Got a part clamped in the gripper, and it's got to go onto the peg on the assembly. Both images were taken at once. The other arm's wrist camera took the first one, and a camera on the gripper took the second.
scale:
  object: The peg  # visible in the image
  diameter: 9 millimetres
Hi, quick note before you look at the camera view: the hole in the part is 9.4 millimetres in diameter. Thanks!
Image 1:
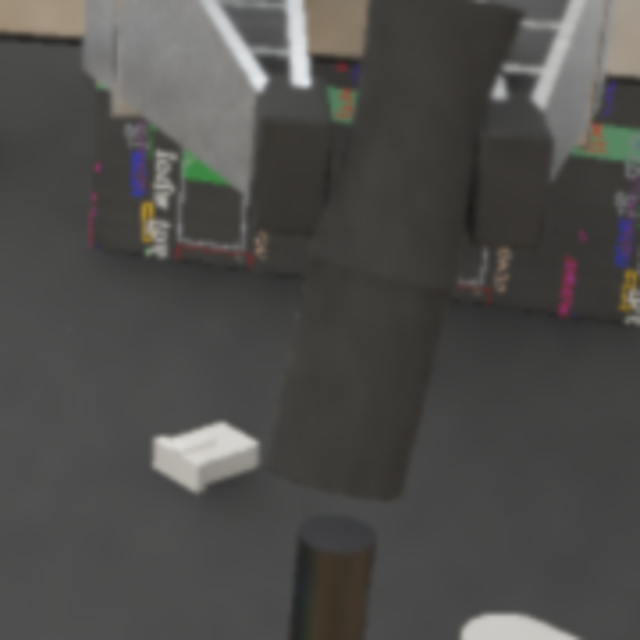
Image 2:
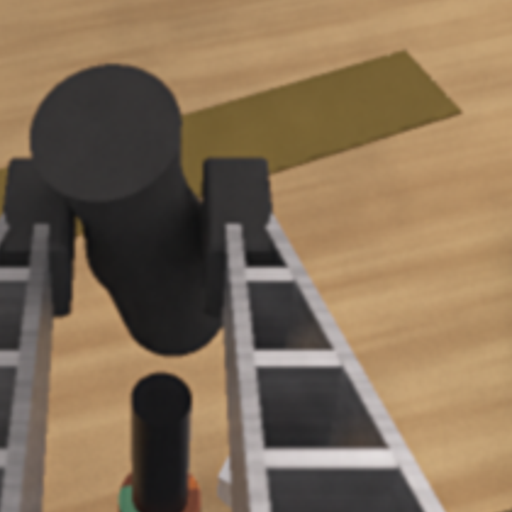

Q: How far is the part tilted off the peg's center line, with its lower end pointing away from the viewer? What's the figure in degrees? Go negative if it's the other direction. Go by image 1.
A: -18
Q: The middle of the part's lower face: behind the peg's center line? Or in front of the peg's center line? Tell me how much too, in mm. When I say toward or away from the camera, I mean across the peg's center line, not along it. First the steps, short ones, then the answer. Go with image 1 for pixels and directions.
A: Image 1: lower end at (332, 481), peg at (337, 533)
Image 2: lower end at (175, 305), peg at (161, 398)
Let g be the gap along the axis, d the offset away from image 1's camera, and s the offset to the right in image 1
s ≈ -1.1 mm
In image 1 it looks 5.5 mm out along the axis: 0.88 g + 0.47 d = 5.5
In image 2 it looks 12.8 mm out along the axis: 0.55 g - 0.83 d + 0.07 s = 12.8
Solving: g = 10.7 mm, d = -8.4 mm
Final answer: 8.4 mm in front
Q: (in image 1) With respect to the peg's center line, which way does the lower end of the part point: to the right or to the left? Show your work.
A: Lower end at (332, 481)
30 mm back along its center line: (397, 206)
If it were straight, that would be at (357, 218)
The difference has a component of 38.8 px to the right
At about 9.68 px/mm, that's 38.8 / 9.68 = 4.0 mm
Its tail end leans asin(4.0 / 30) = 8° that way, so its lower end points to the left
Final answer: left
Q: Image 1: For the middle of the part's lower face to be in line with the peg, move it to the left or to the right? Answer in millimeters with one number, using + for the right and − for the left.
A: 1.1
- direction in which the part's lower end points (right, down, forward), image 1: [-0.23, 0.94, 0.24]
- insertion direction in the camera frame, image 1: [-0.09, 0.85, 0.53]
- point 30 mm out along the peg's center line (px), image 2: (163, 262)
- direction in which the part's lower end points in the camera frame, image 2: [0.16, 0.54, 0.83]
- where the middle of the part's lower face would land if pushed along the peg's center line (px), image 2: (173, 350)
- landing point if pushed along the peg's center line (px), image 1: (324, 567)
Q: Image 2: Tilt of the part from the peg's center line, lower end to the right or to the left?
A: right
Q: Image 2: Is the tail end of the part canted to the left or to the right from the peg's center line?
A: left
